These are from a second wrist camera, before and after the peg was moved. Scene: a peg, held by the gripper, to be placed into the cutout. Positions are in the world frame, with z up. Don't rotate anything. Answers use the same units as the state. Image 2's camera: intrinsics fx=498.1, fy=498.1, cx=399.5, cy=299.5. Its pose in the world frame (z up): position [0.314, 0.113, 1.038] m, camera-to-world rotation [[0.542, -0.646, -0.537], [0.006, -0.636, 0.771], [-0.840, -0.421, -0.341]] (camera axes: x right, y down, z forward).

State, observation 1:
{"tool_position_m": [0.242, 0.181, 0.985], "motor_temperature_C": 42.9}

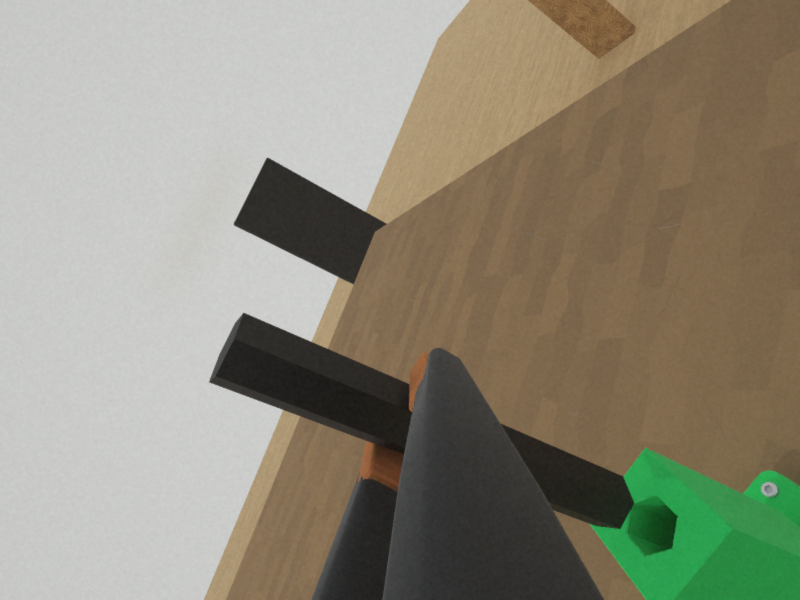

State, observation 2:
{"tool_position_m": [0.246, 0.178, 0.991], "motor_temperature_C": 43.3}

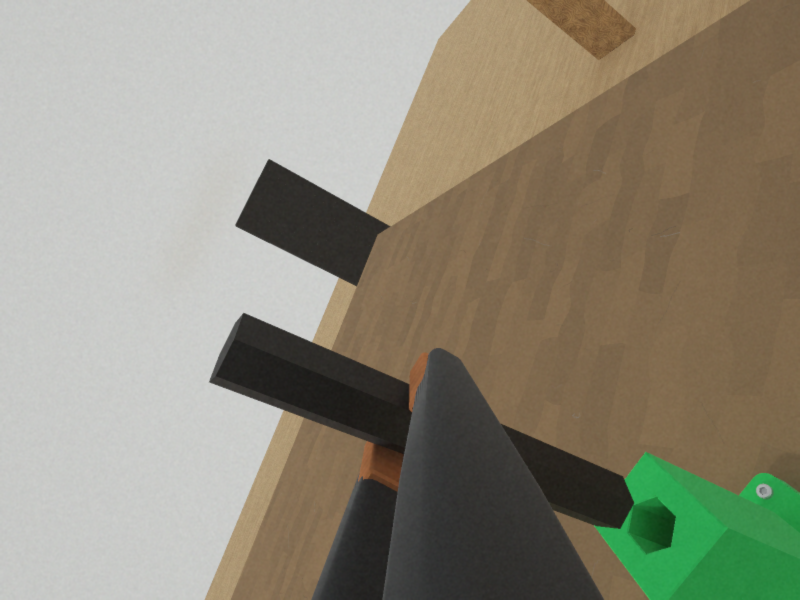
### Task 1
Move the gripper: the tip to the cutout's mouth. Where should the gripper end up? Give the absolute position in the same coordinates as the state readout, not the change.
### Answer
[0.244, 0.177, 0.975]
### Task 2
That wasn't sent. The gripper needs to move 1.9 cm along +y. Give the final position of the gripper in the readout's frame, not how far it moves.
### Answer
[0.246, 0.197, 0.991]
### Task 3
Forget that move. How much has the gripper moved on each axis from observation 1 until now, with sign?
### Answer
[0.004, -0.003, 0.006]
